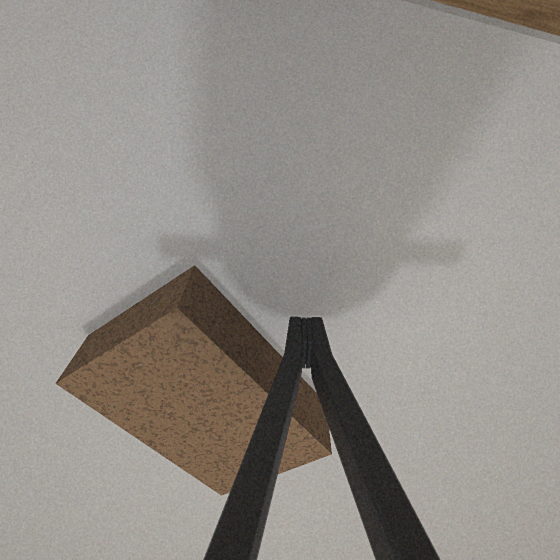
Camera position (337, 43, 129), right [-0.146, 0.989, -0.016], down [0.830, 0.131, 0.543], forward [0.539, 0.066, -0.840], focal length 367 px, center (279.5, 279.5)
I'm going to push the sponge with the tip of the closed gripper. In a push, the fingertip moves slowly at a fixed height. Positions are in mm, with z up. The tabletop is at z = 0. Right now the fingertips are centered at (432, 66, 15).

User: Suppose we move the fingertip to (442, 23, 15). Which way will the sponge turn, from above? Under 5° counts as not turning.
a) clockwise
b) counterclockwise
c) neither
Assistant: b
